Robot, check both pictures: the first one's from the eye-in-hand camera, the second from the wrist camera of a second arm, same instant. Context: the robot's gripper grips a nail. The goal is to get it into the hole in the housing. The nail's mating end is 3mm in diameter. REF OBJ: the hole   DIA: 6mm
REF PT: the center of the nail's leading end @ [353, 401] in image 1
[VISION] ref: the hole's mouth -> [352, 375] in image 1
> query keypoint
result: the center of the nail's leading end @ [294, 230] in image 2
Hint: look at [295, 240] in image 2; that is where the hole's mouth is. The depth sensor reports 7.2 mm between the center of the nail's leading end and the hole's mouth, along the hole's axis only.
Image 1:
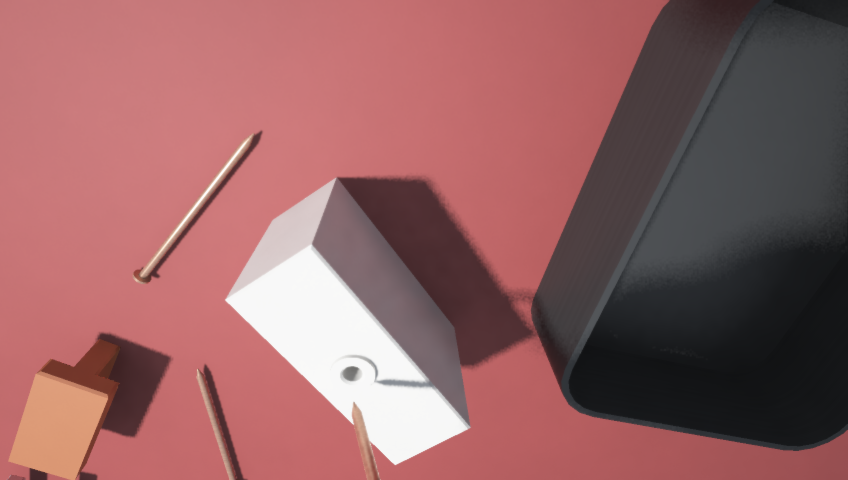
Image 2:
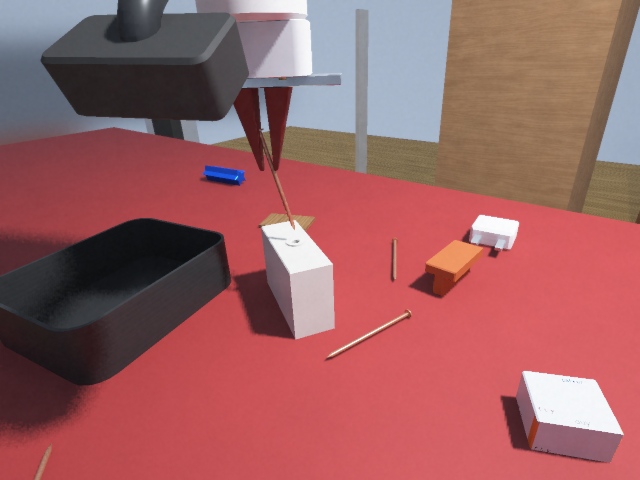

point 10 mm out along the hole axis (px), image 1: [349, 400]
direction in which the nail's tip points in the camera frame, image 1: [-0.31, -0.45, 0.84]
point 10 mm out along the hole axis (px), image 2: [294, 228]
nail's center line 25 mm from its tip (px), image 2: [283, 199]
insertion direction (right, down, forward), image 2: [0.04, 0.90, 0.44]
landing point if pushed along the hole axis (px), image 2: [295, 238]
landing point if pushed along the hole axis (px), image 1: [355, 384]
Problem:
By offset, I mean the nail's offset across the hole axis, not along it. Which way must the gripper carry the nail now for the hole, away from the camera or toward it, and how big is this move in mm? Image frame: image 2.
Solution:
Toward the camera, 3 mm.
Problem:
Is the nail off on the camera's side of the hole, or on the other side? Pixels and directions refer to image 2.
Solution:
the other side
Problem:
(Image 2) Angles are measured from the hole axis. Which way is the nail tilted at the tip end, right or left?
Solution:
Right
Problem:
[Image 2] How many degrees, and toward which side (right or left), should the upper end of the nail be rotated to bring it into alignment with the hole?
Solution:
14.4° to the right
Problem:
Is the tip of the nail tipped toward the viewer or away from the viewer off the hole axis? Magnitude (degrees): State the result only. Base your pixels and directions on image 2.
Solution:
toward, 6.9°
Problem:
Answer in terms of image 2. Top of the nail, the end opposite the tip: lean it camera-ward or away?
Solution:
Camera-ward
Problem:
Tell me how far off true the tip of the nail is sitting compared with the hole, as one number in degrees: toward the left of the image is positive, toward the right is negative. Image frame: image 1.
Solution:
15.9°
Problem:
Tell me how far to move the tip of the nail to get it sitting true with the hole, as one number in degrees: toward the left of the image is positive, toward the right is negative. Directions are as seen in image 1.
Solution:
-15.9°
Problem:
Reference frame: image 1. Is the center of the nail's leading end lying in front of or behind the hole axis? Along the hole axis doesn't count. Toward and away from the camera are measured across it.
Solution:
behind
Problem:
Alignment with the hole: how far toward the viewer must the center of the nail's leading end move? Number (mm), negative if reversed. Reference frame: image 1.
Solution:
3
